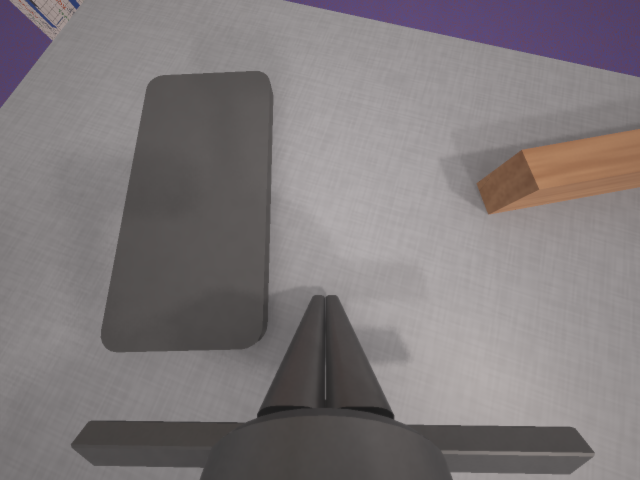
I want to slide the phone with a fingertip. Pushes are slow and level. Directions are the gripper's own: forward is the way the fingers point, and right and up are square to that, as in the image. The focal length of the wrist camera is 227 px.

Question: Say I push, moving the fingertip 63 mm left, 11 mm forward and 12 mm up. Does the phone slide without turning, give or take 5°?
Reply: No
